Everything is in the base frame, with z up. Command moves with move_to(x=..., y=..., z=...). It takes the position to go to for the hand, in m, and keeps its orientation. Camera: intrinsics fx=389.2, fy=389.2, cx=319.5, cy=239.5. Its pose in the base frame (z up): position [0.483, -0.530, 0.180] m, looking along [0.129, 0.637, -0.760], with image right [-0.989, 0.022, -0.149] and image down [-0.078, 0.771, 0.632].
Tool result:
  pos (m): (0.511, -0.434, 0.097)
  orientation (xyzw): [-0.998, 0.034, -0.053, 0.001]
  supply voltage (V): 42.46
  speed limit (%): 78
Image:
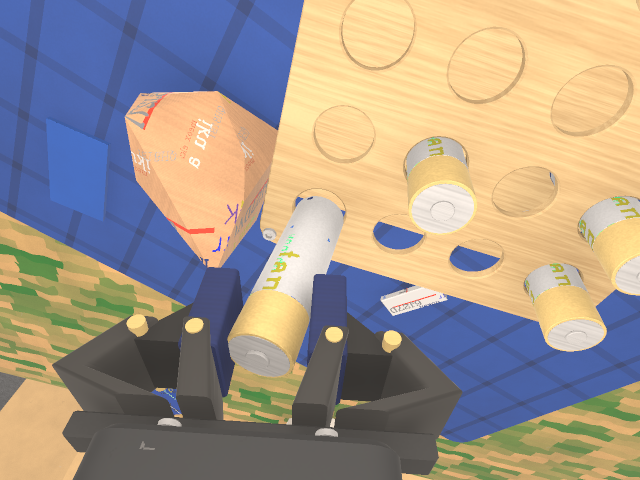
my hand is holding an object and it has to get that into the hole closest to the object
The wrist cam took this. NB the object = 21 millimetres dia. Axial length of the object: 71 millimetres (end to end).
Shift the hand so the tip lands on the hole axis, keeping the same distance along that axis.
move_to(x=0.512, y=-0.434, z=0.097)
